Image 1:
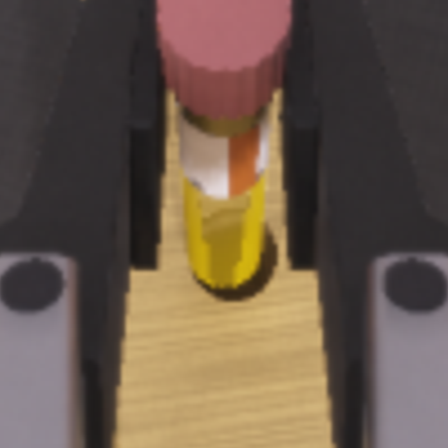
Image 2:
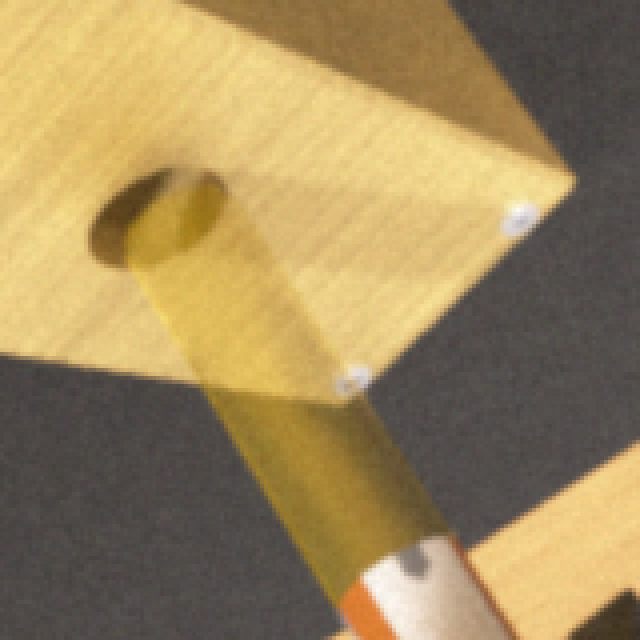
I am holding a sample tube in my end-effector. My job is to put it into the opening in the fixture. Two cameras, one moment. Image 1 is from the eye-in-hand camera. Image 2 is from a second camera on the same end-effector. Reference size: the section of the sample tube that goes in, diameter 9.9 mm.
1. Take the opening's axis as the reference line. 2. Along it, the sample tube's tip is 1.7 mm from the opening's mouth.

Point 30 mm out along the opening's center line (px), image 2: (342, 516)
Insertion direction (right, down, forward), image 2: [-0.54, -0.77, 0.33]
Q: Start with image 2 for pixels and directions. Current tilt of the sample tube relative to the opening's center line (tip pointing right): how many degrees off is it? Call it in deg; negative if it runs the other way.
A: 0
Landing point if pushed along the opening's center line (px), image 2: (169, 209)
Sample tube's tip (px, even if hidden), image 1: (223, 249)
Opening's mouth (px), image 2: (158, 219)
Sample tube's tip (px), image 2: (179, 224)
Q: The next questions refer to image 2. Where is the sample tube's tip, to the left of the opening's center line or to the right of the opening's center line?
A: Right
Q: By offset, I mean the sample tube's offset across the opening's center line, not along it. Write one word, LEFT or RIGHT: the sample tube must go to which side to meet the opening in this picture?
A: LEFT
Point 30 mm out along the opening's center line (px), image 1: (234, 173)
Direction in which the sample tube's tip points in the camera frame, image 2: [-0.54, -0.77, 0.33]
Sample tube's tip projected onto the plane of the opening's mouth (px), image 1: (223, 253)
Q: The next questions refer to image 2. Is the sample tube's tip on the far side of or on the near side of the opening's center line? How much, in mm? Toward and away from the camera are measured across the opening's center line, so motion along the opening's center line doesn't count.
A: 0 mm
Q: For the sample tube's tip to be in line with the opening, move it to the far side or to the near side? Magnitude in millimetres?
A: 0 mm
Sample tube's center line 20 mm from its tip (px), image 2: (300, 419)
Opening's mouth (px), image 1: (233, 253)
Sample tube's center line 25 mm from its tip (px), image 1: (223, 183)
